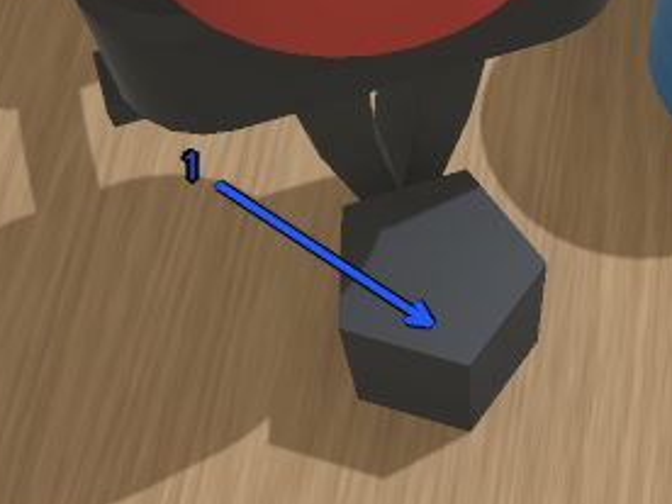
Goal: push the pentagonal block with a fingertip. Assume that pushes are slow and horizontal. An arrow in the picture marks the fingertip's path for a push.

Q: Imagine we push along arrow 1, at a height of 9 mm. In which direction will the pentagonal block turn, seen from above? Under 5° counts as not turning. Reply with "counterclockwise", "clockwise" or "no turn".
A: no turn
